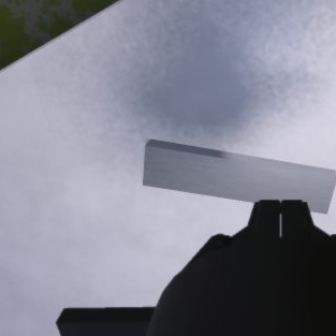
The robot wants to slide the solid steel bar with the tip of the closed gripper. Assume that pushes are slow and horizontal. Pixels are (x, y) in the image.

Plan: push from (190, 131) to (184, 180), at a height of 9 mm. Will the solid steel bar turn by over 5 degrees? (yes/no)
yes
